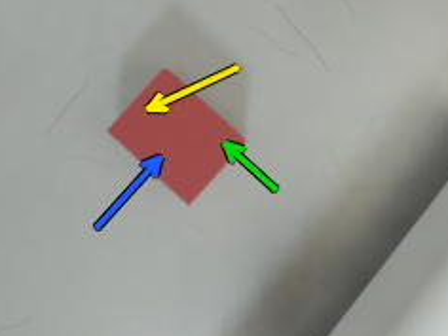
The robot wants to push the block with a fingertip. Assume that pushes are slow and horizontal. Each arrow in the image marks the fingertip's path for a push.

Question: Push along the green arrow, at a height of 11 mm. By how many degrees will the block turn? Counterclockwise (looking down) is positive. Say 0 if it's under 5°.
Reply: 8
